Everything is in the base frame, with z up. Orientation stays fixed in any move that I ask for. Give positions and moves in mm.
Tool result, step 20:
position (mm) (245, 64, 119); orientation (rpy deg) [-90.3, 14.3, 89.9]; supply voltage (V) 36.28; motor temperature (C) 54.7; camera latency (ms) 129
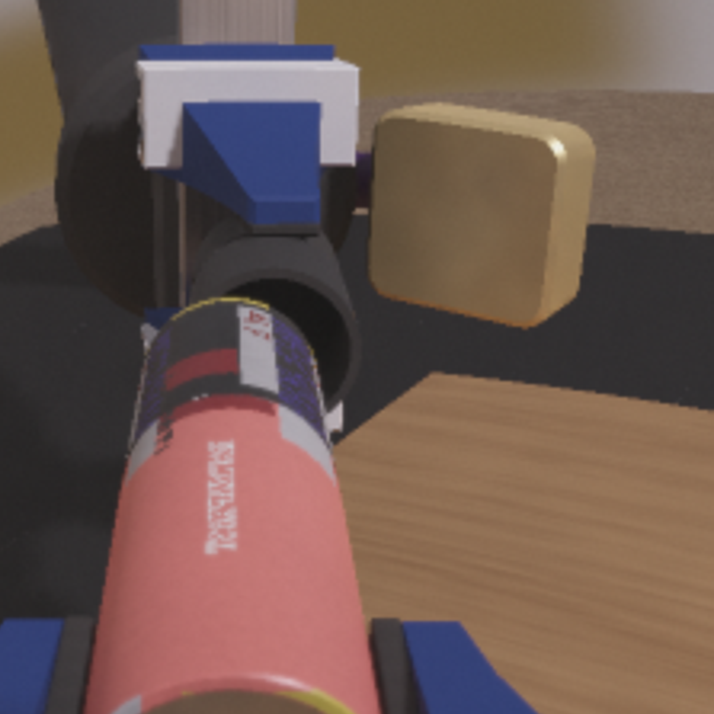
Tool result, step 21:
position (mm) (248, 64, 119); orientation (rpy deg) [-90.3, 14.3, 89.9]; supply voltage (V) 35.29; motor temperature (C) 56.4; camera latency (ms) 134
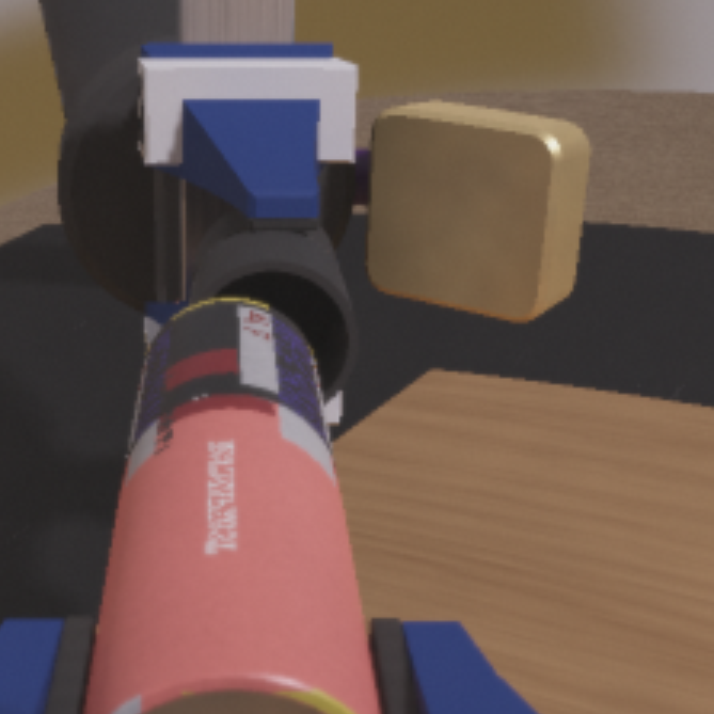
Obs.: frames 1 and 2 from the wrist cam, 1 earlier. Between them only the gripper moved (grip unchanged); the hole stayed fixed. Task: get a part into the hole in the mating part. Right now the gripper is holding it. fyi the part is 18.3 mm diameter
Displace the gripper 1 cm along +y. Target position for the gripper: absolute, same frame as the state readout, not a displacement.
(248, 74, 119)
